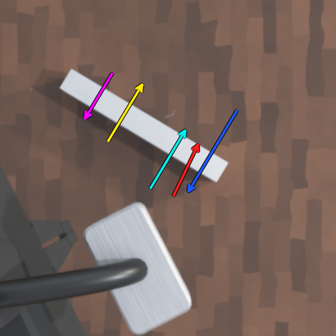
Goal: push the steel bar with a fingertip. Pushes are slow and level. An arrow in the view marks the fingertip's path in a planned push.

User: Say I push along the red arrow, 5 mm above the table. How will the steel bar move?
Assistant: It slides, and turns counterclockwise by about 15° (seen from above).
